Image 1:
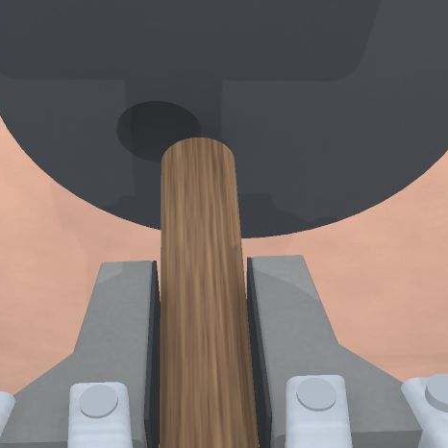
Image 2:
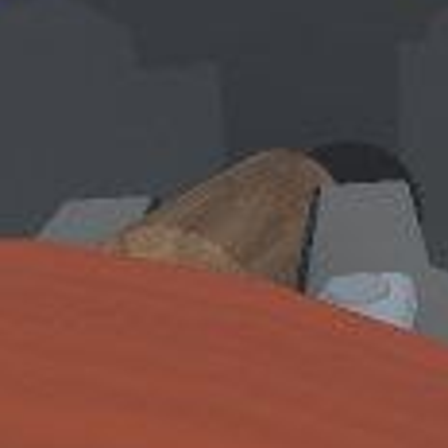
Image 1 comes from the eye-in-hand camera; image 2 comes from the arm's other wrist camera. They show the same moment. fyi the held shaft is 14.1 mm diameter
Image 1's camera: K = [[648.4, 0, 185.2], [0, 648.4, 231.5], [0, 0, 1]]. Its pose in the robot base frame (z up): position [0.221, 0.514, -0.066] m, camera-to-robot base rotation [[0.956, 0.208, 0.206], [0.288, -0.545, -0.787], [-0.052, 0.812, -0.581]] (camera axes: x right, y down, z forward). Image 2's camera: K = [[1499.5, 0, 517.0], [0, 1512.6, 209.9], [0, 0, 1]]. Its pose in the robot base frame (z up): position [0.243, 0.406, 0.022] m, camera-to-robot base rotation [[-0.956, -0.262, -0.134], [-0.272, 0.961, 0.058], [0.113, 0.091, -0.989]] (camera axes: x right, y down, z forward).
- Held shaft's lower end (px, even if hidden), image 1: [197, 156]
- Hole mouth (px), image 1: [159, 133]
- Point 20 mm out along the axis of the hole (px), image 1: [151, 213]
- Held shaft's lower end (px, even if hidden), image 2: [282, 210]
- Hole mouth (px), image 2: [350, 213]
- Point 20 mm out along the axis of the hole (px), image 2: [351, 231]
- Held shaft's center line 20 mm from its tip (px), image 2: [260, 232]
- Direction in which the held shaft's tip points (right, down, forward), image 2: [-0.04, -0.11, 0.99]
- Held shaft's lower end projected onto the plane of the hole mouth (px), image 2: [284, 206]
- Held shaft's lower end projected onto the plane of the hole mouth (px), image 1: [198, 138]

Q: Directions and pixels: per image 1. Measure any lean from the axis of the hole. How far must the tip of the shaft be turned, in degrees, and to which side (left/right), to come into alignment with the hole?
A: 3.9 degrees, right

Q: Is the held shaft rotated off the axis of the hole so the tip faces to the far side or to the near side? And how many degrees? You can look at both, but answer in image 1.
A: 1.2° to the far side

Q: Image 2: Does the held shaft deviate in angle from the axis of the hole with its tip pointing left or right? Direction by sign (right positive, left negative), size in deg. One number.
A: 4.0

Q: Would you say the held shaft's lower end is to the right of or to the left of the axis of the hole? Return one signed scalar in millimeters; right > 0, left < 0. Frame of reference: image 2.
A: -7.8

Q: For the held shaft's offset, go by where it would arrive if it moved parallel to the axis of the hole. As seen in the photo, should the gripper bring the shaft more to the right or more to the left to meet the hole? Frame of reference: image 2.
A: It should bring it more to the right.
